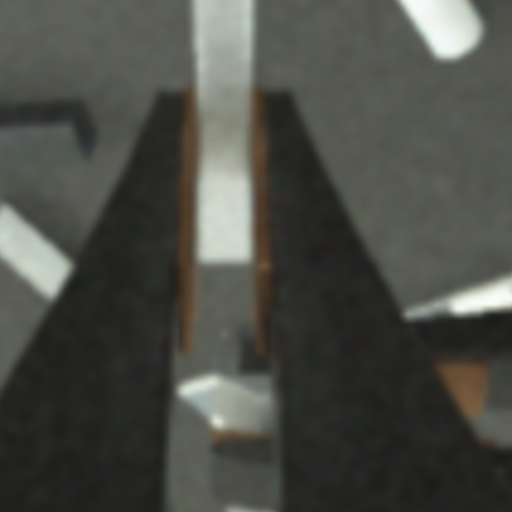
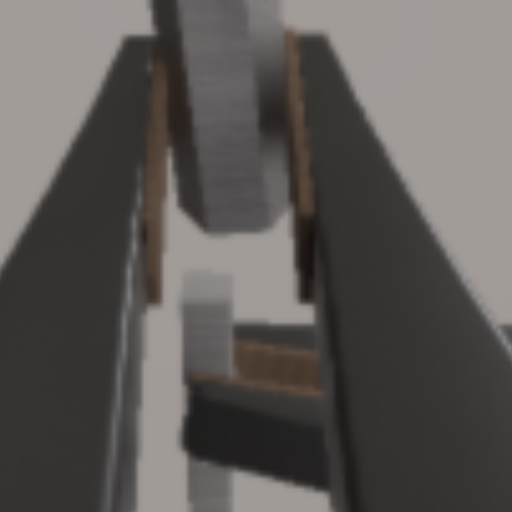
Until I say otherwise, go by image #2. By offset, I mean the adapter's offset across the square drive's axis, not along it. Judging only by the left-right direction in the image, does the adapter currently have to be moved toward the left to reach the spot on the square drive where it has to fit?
Yes
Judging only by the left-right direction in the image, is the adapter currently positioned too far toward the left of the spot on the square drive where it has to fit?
No
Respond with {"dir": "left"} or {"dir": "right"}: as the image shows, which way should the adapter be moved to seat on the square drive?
{"dir": "left"}
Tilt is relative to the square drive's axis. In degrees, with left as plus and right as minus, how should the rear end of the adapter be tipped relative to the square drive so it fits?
-5°
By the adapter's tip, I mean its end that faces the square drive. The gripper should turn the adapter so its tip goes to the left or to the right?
So the tip goes to the left.
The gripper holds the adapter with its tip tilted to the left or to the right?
The tip is tilted to the right.
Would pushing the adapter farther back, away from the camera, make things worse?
No
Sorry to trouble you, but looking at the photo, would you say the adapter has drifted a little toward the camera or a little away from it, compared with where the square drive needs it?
toward
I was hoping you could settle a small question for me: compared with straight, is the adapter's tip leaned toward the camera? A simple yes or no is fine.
No
